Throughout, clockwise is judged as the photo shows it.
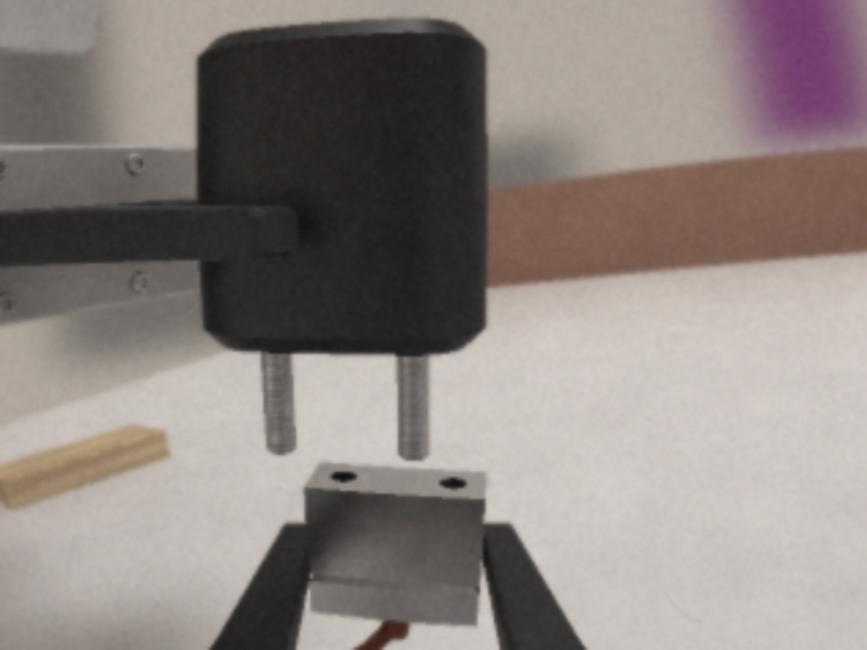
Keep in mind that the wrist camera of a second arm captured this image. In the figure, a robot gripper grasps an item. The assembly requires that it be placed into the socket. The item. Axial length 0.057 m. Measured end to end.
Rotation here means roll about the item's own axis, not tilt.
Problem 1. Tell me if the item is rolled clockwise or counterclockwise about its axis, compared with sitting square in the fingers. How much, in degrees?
Counterclockwise, 27°
